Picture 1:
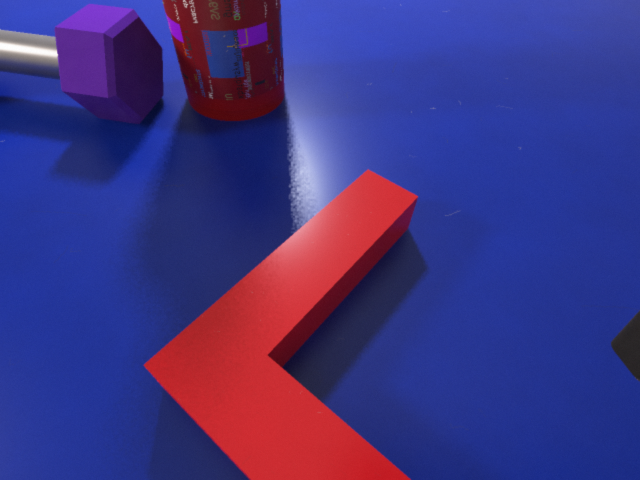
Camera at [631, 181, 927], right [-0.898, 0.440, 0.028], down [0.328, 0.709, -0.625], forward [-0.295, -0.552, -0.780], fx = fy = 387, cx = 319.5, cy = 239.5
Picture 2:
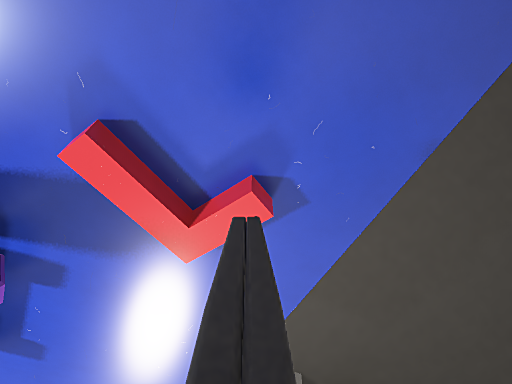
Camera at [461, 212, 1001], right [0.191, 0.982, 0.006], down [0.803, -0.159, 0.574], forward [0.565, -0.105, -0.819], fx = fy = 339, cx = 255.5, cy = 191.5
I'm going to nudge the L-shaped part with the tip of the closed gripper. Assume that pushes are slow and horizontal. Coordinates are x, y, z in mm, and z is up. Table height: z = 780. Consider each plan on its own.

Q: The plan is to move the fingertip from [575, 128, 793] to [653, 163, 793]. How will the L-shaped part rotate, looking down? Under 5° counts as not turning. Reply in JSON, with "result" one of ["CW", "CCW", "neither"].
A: {"result": "CW"}

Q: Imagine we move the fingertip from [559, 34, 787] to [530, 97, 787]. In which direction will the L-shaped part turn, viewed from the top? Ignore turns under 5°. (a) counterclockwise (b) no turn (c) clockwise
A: c

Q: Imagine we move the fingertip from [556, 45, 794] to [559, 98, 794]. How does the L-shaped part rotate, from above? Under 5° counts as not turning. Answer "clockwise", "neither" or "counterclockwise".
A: clockwise
